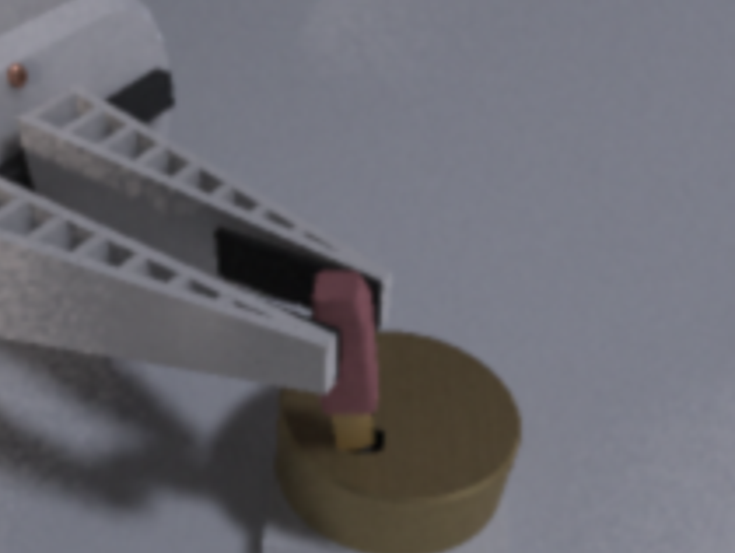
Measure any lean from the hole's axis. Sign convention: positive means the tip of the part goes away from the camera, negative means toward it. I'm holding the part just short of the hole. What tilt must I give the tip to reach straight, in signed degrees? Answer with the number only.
-2
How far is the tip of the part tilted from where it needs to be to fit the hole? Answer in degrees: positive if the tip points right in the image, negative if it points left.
+11°
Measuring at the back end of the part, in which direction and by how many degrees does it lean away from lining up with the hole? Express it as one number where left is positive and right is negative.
+11°
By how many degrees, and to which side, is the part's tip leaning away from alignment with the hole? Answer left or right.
11 degrees, right
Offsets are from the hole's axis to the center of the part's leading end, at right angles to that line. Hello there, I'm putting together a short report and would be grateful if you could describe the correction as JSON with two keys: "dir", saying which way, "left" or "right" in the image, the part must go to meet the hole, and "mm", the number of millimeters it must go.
{"dir": "right", "mm": 2.3}
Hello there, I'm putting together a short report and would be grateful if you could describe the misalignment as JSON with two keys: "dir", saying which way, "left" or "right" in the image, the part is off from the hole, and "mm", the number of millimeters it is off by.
{"dir": "left", "mm": 2.3}
